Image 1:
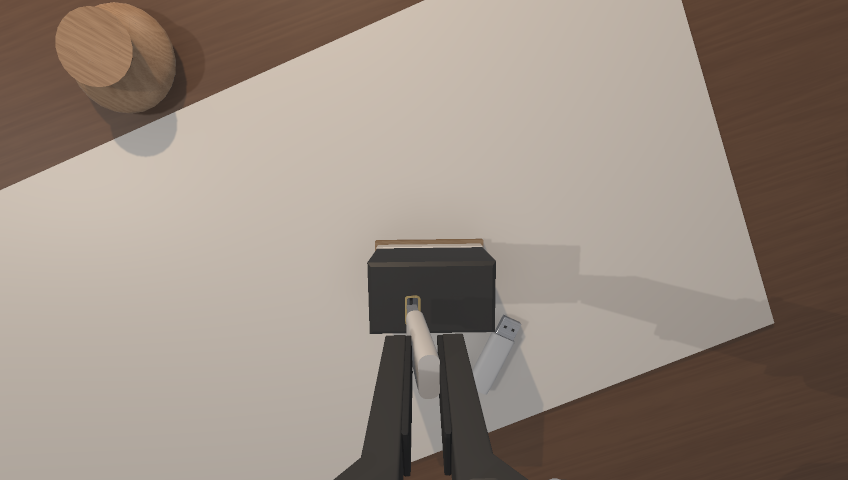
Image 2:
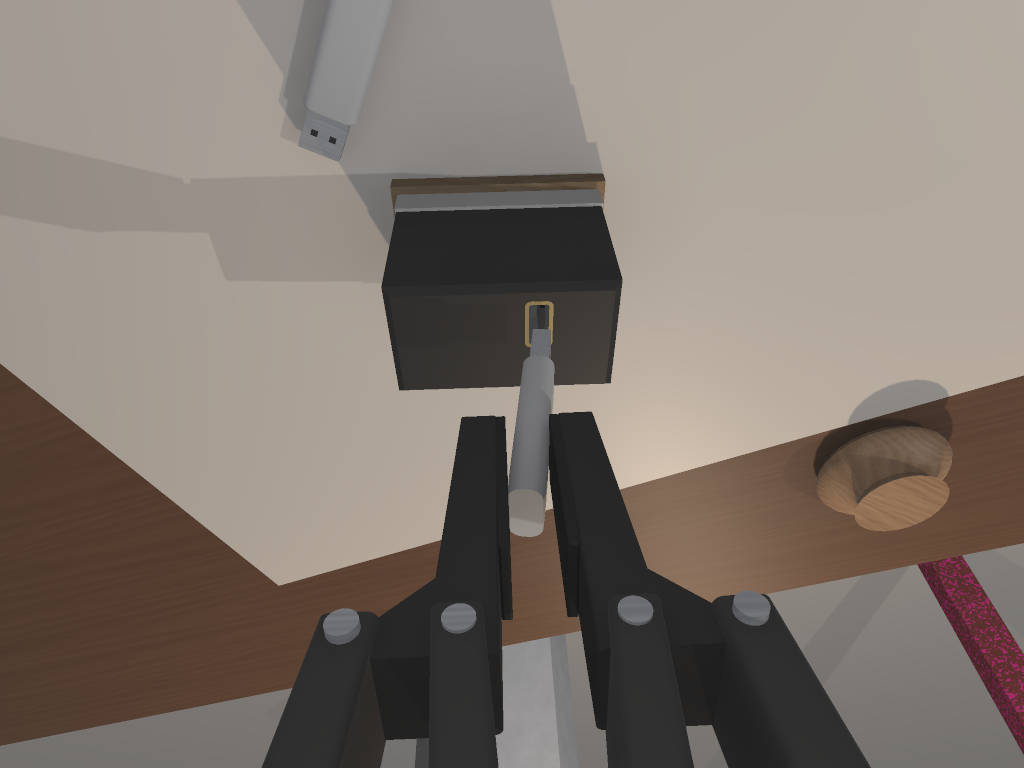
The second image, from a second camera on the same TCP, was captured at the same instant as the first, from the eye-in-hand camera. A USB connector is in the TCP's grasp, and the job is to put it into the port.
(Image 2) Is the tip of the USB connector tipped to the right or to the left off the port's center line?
Right

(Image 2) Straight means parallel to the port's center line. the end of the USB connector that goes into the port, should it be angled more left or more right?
left

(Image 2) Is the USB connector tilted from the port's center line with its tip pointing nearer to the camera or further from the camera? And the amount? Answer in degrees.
Further, 1°

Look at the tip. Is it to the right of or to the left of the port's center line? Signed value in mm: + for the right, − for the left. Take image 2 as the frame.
0

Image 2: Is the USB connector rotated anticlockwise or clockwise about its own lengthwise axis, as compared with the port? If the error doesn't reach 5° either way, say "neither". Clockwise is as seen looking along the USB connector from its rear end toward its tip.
neither

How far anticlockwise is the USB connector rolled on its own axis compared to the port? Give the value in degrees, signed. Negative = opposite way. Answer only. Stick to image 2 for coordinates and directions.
1
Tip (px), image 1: [411, 317]
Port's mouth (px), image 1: [412, 310]
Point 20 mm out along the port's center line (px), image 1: [411, 326]
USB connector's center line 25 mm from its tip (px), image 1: [418, 341]
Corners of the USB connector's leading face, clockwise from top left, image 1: [406, 304], [416, 304], [417, 329], [407, 330]
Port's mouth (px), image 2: [538, 324]
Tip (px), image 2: [541, 347]
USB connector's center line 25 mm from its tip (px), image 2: [535, 417]
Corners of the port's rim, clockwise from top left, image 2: [529, 305], [549, 304], [548, 343], [528, 344]
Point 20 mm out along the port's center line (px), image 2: [544, 375]
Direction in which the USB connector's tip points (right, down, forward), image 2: [0.09, -0.66, 0.74]
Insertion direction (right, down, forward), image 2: [-0.03, -0.67, 0.74]
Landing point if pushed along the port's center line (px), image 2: [539, 325]
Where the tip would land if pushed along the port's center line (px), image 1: [412, 310]
